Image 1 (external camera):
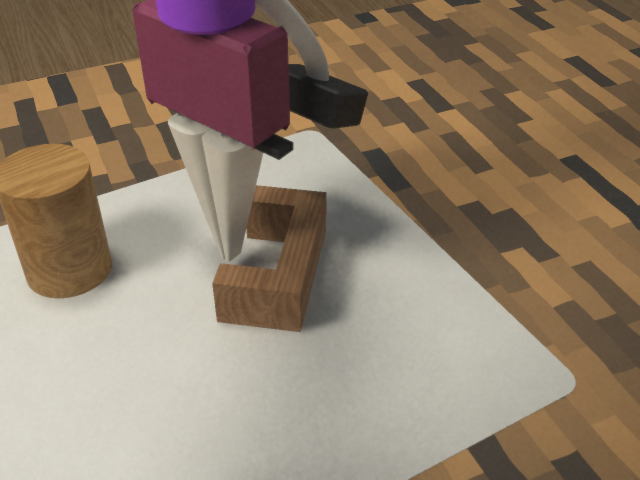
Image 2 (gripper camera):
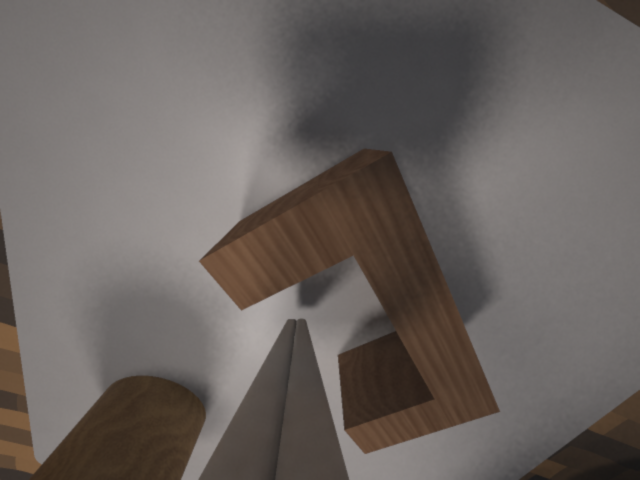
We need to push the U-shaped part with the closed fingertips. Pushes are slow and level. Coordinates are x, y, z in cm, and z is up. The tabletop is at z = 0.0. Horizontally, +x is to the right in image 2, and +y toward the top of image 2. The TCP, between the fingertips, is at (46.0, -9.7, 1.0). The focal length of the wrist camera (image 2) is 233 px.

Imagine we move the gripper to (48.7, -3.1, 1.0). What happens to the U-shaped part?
It slides, and turns clockwise by about 30° (seen from above).
